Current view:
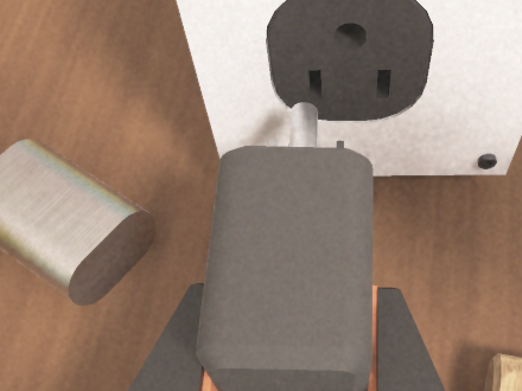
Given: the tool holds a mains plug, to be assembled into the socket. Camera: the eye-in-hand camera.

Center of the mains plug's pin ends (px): (306, 131)
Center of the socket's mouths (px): (349, 63)
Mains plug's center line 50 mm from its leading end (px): (291, 388)
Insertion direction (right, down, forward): [-0.02, -0.92, 0.40]
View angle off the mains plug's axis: 50.1°
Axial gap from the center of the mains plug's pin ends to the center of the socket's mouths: 7 mm
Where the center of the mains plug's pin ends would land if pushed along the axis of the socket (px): (306, 102)
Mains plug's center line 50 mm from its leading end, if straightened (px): (305, 387)
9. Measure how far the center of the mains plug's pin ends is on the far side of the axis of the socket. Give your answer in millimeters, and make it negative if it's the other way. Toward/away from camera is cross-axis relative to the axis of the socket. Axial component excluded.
10
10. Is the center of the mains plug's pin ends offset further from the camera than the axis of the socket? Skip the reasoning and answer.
Yes
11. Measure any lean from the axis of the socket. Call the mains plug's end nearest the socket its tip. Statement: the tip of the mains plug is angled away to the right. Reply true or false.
true
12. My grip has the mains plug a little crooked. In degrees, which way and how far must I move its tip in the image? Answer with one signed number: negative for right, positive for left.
2.4°
